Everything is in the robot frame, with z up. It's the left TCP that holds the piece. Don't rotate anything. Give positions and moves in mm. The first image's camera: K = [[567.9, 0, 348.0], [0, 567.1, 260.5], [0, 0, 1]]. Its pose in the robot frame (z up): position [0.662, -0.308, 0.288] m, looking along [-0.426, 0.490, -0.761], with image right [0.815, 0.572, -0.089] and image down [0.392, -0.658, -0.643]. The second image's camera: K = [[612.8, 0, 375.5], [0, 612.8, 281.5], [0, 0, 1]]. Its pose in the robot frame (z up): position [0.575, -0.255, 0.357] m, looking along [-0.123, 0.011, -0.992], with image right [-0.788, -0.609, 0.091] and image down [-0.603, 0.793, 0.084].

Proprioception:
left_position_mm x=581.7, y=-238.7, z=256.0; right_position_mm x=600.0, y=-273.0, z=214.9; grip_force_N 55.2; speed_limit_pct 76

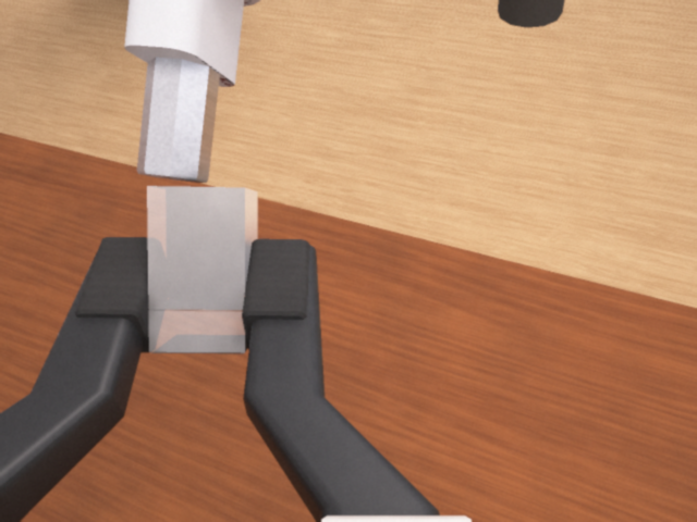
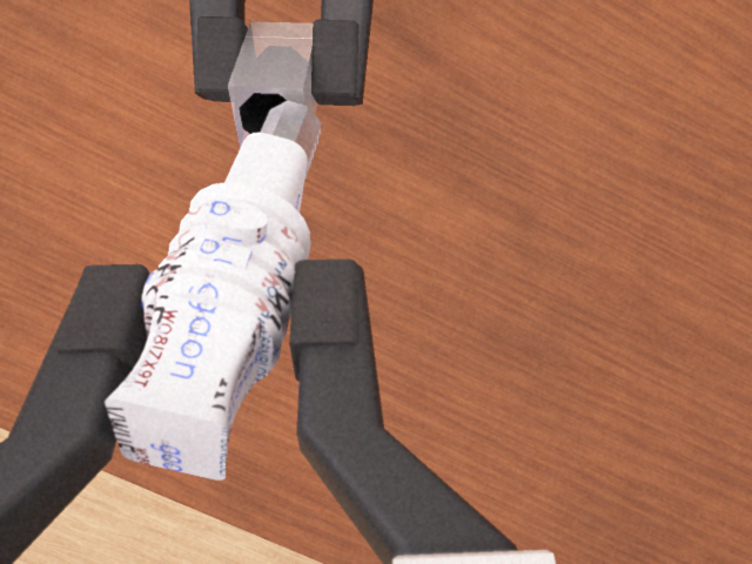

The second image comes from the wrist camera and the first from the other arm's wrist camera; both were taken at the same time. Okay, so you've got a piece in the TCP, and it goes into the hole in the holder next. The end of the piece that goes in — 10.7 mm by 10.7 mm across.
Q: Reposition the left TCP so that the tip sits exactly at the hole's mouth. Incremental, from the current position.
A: x=4.9, y=2.3, z=-2.1
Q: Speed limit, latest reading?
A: 76%
